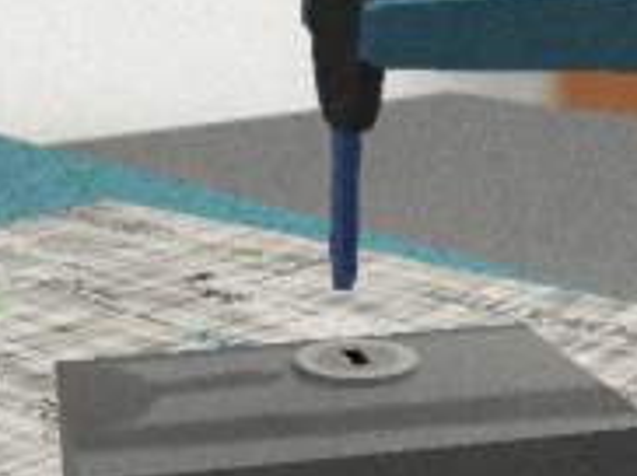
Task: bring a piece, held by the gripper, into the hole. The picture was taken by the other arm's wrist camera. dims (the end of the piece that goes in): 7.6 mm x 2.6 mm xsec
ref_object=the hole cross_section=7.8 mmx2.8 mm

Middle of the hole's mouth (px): (356, 357)
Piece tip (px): (341, 288)
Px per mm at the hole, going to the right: 6.3
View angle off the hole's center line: 71 deg
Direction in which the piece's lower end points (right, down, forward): [0.01, 0.92, 0.38]
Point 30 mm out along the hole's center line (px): (358, 170)
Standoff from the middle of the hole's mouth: 0.0116 m
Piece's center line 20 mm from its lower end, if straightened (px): (342, 160)
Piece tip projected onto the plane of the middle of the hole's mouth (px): (341, 358)

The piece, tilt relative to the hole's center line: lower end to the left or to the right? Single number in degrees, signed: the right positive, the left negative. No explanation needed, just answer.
-1

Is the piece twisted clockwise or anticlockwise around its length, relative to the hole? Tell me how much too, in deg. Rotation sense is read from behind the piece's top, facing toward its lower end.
Can't tell exactly from this view: probably between 12 deg clockwise and 22 deg anticlockwise. I'd look again from closer, or from another side.
